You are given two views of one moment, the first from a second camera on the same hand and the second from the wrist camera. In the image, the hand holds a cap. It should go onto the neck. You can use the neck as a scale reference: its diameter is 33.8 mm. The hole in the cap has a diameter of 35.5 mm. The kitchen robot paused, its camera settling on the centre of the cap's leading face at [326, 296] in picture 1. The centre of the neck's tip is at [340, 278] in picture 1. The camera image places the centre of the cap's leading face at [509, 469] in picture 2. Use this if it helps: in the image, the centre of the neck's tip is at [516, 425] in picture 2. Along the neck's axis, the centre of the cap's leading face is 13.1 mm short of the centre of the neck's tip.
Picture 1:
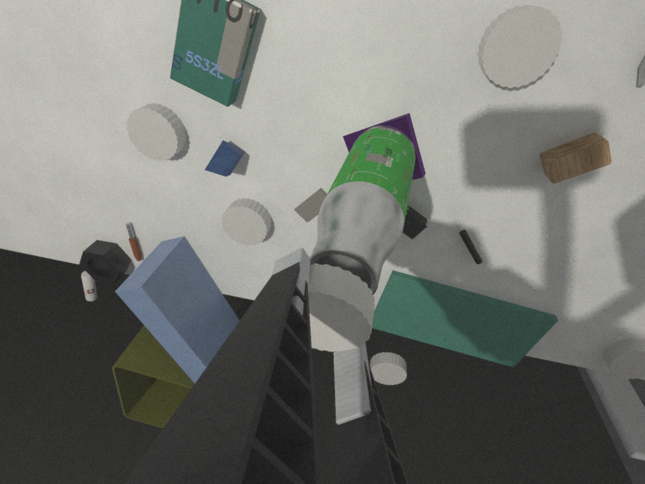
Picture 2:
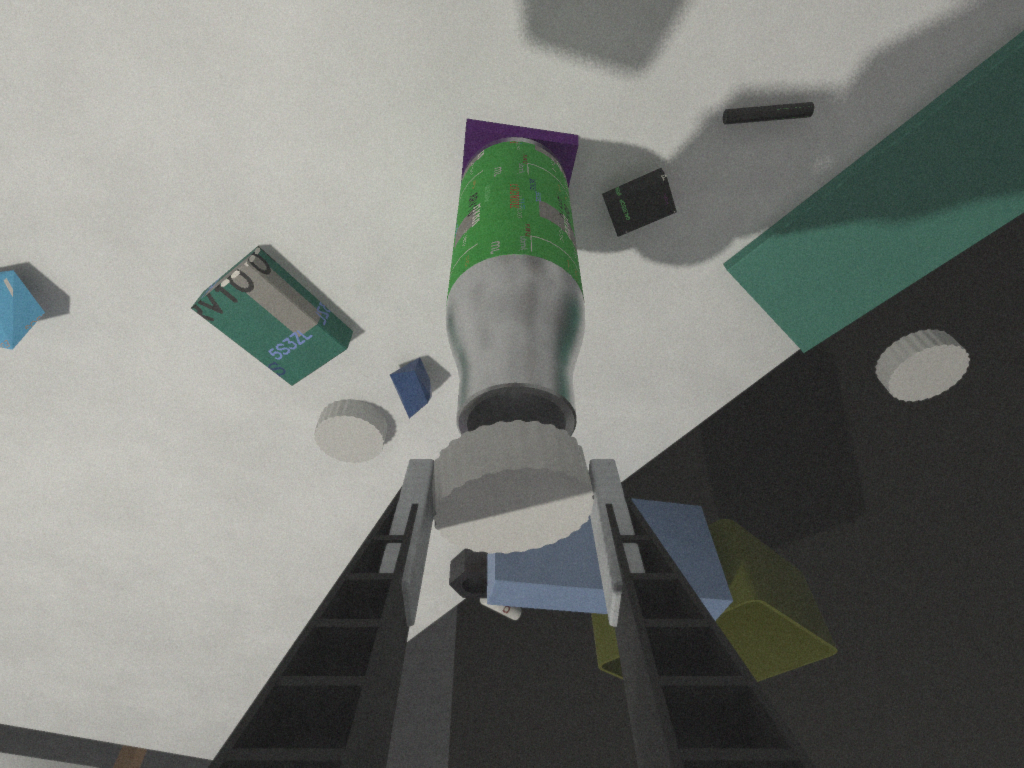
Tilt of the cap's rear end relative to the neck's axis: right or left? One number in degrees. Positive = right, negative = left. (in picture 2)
6
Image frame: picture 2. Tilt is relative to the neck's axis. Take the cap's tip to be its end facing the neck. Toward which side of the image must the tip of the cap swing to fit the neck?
Right
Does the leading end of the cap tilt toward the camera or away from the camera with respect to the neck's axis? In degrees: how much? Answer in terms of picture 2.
away, 1 degree
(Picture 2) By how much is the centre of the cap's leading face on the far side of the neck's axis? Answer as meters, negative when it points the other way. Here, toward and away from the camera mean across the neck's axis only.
0.0022
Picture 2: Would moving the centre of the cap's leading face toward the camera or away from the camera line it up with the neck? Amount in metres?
toward, 0.0022 m
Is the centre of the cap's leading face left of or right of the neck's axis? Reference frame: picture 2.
left
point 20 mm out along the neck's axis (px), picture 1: [329, 311]
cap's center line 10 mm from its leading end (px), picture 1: [322, 316]
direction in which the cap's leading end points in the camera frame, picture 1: [0.21, -0.68, 0.71]
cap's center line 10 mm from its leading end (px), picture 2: [513, 501]
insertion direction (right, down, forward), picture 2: [0.00, -0.74, 0.68]
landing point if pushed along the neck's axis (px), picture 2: [509, 430]
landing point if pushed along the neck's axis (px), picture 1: [334, 276]
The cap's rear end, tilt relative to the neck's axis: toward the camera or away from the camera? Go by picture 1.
away
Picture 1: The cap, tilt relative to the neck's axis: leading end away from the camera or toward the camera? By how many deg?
toward, 4 degrees
